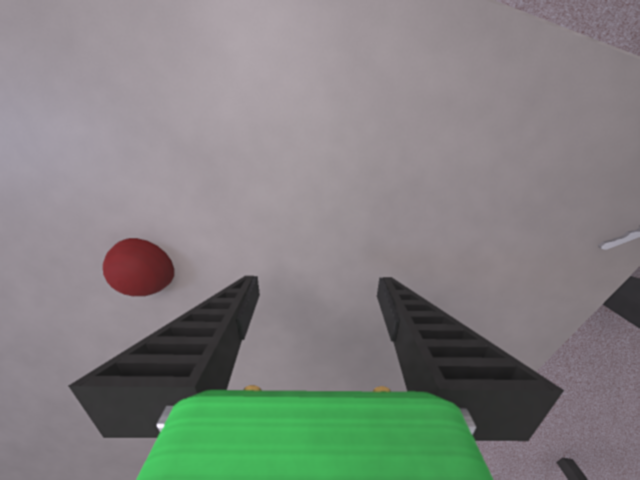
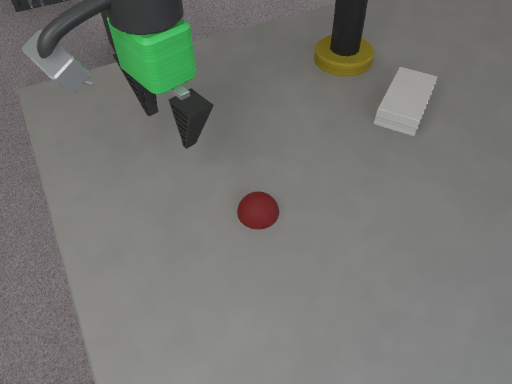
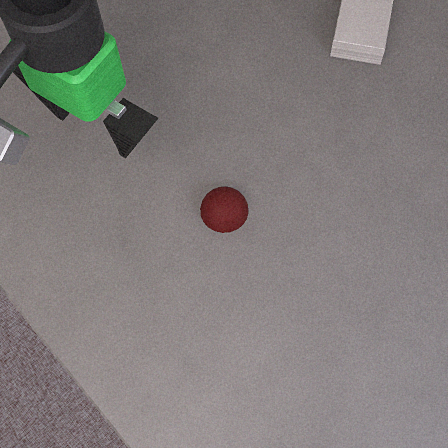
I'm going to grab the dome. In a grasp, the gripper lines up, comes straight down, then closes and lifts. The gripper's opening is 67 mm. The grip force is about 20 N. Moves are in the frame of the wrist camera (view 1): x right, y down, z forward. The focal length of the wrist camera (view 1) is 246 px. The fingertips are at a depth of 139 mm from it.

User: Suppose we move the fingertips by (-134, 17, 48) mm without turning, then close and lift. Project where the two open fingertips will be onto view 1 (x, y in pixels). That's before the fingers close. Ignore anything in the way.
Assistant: (98, 296) and (186, 297)

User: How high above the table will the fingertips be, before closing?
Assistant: 10 mm

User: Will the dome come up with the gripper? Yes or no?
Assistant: No

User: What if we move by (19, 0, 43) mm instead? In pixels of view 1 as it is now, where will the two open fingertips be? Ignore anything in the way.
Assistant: (299, 274) and (389, 275)

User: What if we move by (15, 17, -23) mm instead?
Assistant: (279, 329) and (420, 331)

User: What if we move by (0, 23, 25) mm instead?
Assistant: (268, 313) and (368, 314)

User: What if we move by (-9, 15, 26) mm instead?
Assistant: (255, 300) and (355, 301)
